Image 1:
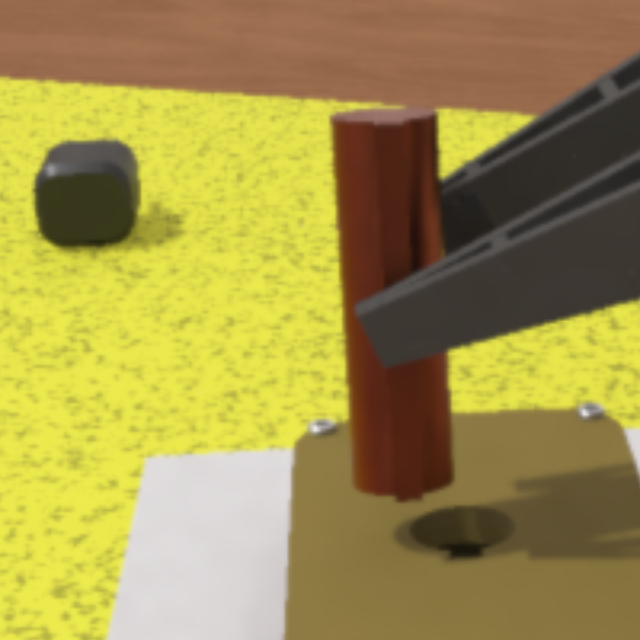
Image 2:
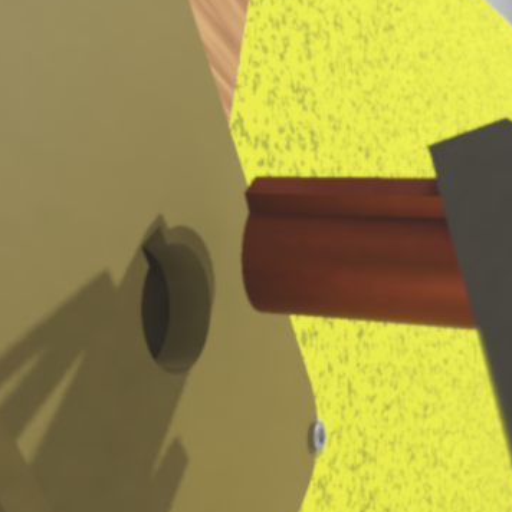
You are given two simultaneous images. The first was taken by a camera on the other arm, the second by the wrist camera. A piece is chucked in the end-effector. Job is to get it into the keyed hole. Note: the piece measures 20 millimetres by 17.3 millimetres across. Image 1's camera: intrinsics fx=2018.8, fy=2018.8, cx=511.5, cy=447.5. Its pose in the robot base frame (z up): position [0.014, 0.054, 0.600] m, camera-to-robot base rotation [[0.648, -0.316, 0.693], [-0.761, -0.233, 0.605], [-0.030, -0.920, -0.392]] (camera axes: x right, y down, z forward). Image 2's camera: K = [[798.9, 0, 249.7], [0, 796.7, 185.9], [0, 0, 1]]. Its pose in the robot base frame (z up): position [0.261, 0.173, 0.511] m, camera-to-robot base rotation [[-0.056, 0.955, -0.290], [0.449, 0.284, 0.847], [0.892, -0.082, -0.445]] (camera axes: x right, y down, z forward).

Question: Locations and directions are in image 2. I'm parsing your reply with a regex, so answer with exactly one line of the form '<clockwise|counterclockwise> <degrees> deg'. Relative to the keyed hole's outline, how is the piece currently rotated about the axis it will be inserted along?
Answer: counterclockwise 3.5 deg
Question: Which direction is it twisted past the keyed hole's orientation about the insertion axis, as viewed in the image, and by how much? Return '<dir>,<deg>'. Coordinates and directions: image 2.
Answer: counterclockwise,3.5
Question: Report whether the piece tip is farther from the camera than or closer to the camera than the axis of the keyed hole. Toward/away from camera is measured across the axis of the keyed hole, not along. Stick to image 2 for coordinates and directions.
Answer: Farther
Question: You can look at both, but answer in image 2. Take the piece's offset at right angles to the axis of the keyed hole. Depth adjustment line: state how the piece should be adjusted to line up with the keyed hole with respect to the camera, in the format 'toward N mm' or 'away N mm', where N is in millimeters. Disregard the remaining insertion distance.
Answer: toward 6.7 mm
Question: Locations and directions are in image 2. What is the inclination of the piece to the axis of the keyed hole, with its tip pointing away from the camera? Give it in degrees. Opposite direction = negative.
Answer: -3.3
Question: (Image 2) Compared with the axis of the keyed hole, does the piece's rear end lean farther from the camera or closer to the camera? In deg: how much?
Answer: Farther, 3.3°
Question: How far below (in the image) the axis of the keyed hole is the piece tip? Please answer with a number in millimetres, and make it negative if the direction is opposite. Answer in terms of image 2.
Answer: -7.4
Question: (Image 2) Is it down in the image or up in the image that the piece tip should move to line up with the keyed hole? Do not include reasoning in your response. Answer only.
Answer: Down
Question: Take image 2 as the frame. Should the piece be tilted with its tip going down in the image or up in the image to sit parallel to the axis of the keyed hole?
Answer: Down
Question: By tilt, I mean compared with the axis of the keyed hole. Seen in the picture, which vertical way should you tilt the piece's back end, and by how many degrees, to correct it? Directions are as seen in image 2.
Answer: Up, 5.2°
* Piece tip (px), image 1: [403, 480]
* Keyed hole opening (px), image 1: [462, 527]
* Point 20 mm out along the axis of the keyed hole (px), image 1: [457, 420]
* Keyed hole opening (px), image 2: [178, 307]
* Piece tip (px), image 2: [266, 252]
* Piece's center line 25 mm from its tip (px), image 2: [443, 260]
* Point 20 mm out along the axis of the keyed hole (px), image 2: [310, 305]
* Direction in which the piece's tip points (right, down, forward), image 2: [-0.92, -0.01, 0.40]
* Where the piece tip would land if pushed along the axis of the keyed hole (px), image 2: [201, 255]
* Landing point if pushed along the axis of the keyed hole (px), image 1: [406, 537]
